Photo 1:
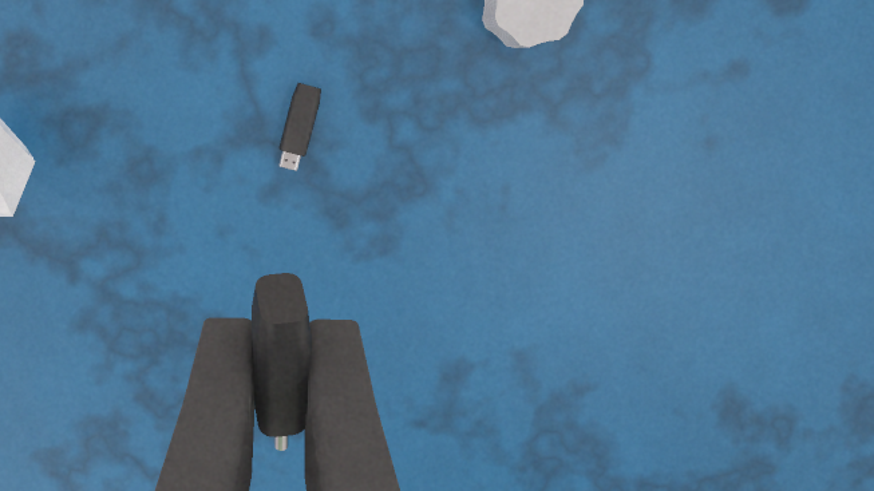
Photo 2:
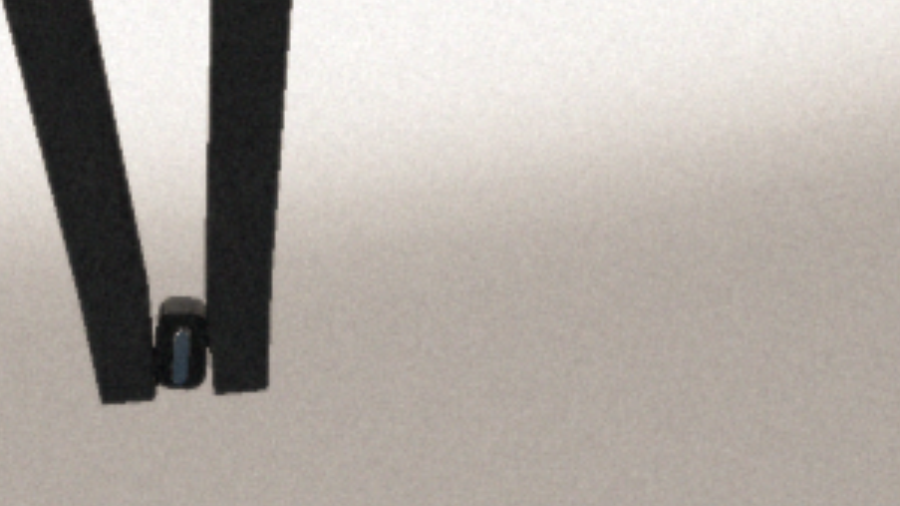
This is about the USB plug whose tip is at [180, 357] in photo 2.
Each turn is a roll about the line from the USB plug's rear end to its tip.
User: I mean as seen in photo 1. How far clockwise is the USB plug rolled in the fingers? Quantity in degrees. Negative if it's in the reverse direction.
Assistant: -9
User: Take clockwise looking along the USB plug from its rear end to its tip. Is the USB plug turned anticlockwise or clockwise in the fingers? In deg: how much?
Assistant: anticlockwise, 9°
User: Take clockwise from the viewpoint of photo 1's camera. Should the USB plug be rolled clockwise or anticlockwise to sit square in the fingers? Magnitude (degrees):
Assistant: clockwise, 9°
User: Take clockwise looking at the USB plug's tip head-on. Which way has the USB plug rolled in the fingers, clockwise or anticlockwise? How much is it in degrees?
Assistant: clockwise, 9°
